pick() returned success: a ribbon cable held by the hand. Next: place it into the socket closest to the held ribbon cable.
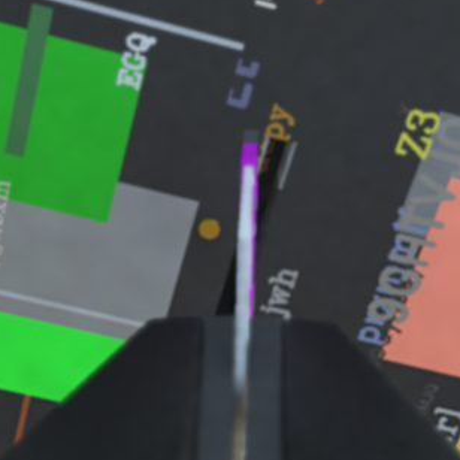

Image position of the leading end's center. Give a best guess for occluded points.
[248, 240]

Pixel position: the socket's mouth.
[250, 238]

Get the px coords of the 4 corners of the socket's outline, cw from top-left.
[269, 137], [293, 143], [233, 329], [212, 324]

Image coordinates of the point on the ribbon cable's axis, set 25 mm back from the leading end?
[240, 371]

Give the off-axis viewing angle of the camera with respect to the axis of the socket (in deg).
29.1 degrees

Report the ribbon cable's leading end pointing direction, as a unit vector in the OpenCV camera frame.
[0.02, -0.39, 0.92]

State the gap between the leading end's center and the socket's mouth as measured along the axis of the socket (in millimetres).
9 mm

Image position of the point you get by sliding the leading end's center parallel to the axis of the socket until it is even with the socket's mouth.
[249, 194]

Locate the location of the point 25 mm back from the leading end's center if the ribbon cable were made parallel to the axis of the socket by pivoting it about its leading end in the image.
[245, 407]

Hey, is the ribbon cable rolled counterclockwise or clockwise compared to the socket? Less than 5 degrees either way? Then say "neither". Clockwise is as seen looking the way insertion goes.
Counterclockwise

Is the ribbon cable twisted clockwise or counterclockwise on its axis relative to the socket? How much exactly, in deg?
Counterclockwise, 14.0 degrees

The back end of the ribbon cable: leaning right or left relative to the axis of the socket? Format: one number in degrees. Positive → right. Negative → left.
-0.9

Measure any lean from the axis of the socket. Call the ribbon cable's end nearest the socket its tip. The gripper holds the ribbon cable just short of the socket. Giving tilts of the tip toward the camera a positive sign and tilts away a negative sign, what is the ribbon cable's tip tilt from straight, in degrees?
-7.1°

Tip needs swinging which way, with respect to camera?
Toward the camera.

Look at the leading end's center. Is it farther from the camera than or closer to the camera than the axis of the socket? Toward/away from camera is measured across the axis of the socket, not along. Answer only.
Closer

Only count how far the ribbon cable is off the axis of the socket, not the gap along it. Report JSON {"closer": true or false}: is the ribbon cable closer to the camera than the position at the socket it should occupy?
{"closer": true}

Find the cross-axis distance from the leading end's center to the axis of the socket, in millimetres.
5 mm
